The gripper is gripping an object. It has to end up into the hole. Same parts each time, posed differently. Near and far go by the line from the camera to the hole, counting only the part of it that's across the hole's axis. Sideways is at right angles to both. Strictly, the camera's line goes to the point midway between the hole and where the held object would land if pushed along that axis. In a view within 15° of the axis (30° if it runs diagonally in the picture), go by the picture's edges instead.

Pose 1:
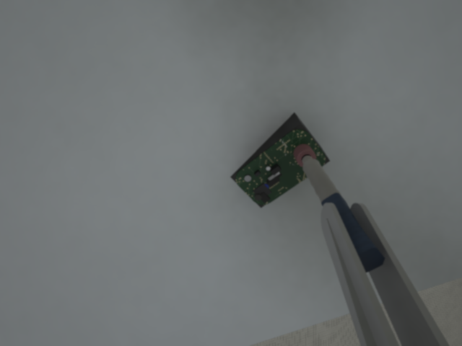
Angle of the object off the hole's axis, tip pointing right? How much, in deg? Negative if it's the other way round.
0
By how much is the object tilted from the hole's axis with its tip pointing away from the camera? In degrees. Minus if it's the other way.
0
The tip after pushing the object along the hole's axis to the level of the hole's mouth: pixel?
(306, 158)

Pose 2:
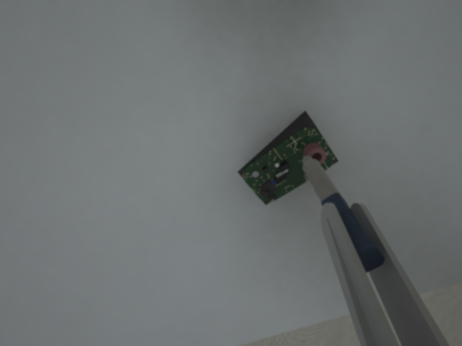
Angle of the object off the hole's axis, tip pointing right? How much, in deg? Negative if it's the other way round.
0
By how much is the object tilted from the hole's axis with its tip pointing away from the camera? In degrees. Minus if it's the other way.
0
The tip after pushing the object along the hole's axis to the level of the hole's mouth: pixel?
(306, 159)

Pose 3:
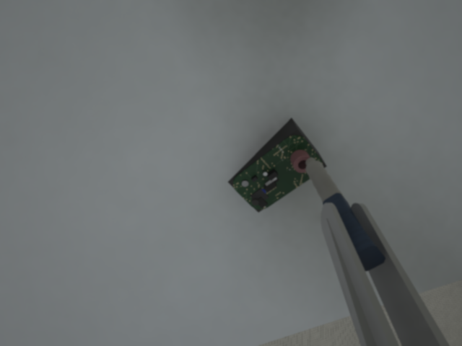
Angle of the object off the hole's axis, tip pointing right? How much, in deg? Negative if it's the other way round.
+1
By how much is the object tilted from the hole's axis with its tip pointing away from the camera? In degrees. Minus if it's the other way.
+2
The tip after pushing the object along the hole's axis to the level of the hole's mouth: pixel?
(310, 161)
